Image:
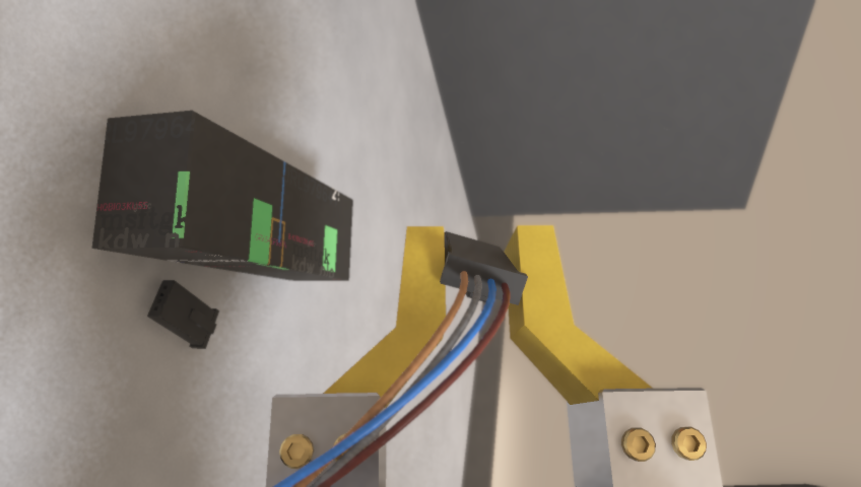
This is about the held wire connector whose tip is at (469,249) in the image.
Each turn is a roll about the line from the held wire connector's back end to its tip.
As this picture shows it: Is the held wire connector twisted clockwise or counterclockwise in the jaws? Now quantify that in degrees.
17° clockwise
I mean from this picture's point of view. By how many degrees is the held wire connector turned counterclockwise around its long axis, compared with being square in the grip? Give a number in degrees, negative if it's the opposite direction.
-17
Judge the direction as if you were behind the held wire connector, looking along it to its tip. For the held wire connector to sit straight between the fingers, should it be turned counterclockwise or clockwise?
Counterclockwise
